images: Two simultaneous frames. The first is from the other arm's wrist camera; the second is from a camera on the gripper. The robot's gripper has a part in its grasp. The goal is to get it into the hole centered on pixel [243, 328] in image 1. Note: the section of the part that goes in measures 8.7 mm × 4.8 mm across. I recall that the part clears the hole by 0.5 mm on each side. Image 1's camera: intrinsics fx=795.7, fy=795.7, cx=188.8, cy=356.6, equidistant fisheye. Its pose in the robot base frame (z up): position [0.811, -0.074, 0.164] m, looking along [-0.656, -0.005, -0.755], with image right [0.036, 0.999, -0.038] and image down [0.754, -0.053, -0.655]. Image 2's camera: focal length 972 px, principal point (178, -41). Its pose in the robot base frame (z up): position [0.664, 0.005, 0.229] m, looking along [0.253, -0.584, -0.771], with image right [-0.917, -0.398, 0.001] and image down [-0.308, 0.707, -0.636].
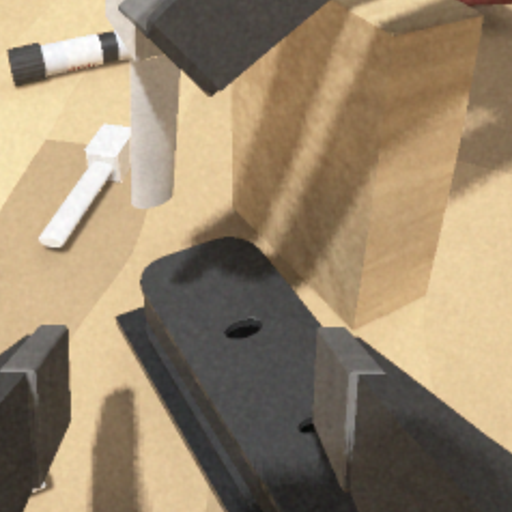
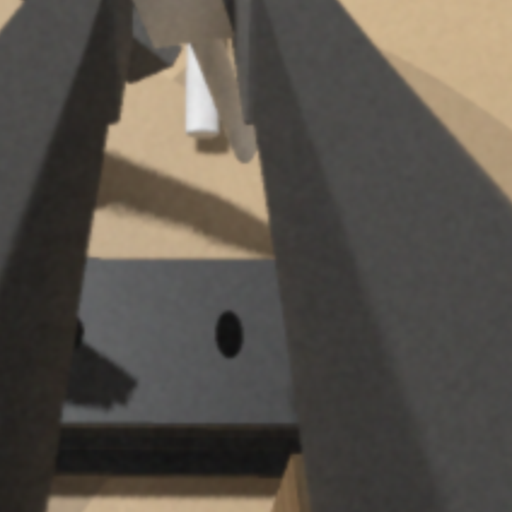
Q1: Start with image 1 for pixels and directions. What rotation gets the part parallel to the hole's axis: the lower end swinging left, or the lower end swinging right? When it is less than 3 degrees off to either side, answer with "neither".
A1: right
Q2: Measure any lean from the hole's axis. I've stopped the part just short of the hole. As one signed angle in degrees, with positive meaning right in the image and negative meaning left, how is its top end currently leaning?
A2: 5°
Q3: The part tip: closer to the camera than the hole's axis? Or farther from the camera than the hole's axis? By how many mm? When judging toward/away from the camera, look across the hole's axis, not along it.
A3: closer, 6.7 mm
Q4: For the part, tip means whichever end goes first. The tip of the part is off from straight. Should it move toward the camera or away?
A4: toward
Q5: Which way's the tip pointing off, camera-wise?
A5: Away from the camera.
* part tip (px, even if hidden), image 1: (152, 199)
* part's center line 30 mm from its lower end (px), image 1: (155, 84)
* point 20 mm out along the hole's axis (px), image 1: (244, 266)
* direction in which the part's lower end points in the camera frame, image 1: [-0.05, 0.47, 0.88]
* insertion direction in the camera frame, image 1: [0.04, 0.65, 0.75]
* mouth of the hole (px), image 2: (229, 334)
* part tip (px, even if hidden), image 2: (245, 143)
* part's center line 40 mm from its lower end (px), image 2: (197, 17)
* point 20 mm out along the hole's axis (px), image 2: (233, 299)
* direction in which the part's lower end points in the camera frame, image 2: [0.23, 0.63, 0.74]
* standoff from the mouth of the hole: 45.1 mm
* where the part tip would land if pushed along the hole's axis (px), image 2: (234, 243)
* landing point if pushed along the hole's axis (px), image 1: (166, 352)
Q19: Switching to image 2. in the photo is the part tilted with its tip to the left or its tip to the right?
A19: right
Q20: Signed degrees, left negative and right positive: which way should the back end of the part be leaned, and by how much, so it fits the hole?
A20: +14°
